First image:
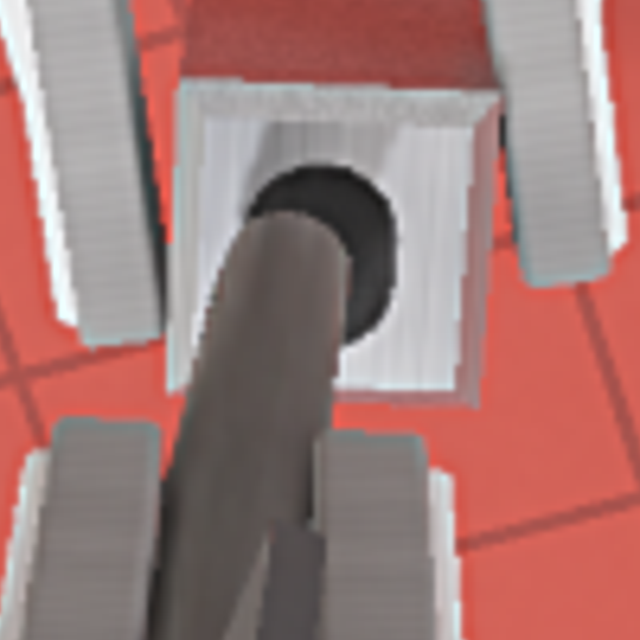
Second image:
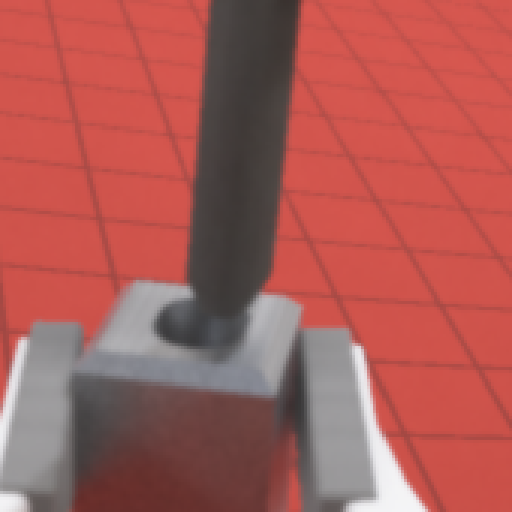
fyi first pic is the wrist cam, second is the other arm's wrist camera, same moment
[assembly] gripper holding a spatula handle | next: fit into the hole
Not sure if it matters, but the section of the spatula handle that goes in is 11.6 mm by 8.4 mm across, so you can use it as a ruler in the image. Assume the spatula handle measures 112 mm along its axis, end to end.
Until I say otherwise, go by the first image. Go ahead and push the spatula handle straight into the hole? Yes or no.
No. Tilt the spatula handle's rear end 3 degrees right, pivoting on its leading end. Turn it 18 degrees counterclockwise, as seen from its rear end. Shift the spatula handle 2.6 mm right. Then push it straight in.
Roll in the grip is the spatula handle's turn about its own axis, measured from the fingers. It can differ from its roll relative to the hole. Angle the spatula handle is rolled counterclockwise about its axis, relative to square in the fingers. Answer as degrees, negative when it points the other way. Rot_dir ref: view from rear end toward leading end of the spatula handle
-18
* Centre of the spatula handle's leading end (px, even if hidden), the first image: (281, 272)
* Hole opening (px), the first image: (319, 258)
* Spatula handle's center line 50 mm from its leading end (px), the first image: (223, 589)
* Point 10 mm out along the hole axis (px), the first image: (320, 311)
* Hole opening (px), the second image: (201, 322)
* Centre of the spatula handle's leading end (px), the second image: (225, 306)
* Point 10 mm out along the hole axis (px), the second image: (205, 241)
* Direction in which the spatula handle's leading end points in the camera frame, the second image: [-0.08, 0.97, 0.25]
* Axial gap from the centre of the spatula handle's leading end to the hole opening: 2.2 mm
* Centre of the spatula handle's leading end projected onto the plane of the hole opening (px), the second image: (224, 323)
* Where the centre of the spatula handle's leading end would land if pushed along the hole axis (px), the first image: (281, 261)
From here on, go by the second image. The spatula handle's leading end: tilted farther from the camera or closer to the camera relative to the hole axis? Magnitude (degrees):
Farther, 1 degree
